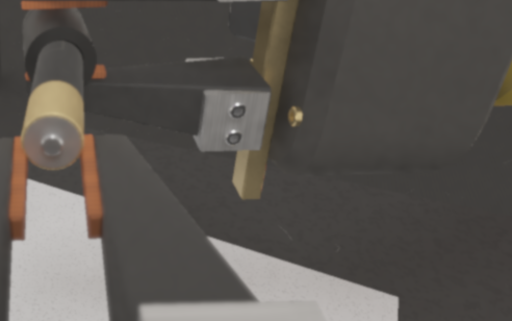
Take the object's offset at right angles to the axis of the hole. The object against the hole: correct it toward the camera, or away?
away
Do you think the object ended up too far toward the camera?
Yes
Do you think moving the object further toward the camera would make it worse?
Yes
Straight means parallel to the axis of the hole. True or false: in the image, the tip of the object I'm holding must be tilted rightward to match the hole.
False
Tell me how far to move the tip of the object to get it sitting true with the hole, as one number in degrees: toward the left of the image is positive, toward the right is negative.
6°
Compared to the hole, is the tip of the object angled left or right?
Right.
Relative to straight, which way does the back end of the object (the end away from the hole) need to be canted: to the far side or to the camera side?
Far side
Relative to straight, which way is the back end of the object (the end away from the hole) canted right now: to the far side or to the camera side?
Camera side
